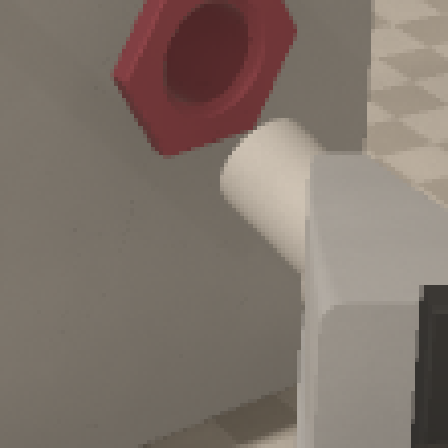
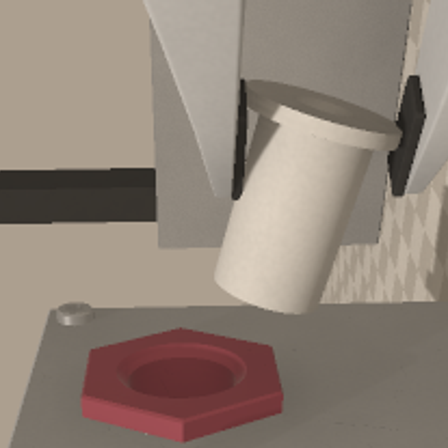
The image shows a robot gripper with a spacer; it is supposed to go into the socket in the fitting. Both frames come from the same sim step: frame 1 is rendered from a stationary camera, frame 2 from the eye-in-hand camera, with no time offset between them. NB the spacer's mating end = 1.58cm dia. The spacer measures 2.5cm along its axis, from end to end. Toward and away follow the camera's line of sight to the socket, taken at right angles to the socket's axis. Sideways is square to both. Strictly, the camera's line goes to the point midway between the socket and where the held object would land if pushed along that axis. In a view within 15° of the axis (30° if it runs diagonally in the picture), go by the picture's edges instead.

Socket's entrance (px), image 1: (214, 57)
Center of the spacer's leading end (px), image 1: (262, 161)
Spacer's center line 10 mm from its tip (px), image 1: (303, 201)
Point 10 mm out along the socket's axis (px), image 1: (257, 79)
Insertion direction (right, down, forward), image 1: [-0.63, -0.31, 0.71]
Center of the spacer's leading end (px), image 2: (266, 289)
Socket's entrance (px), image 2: (181, 369)
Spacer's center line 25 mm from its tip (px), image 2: (323, 110)
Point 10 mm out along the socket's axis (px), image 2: (180, 306)
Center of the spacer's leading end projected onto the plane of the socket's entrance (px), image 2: (263, 368)
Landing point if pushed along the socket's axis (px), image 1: (210, 132)
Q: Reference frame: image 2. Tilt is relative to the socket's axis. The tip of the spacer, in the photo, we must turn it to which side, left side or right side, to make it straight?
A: right
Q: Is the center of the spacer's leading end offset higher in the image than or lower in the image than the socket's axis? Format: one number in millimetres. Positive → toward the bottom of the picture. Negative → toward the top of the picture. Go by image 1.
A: 10
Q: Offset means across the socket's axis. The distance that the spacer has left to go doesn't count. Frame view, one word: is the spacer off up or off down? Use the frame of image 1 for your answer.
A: down
